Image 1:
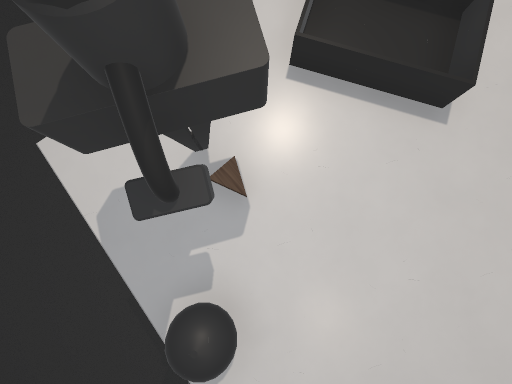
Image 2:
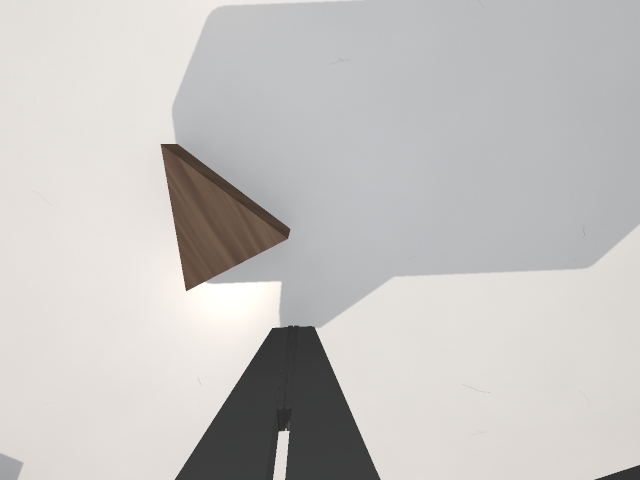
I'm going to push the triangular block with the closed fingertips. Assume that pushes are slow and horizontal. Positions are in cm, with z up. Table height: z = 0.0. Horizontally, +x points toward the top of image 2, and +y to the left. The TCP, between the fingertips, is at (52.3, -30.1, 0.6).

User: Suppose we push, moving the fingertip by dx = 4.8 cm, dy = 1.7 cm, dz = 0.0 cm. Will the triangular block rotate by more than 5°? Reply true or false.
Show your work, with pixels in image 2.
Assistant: The push goes from (294, 334) to (237, 200).
In image 2, it goes mostly up.
The center of mass is at (217, 222).
The push's line passes right of the center of mass.
Pushing up, right of the center of mass, turns it counterclockwise.
Answer: true

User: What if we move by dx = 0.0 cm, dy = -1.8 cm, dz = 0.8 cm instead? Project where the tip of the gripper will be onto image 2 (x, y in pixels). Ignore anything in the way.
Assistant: (346, 345)
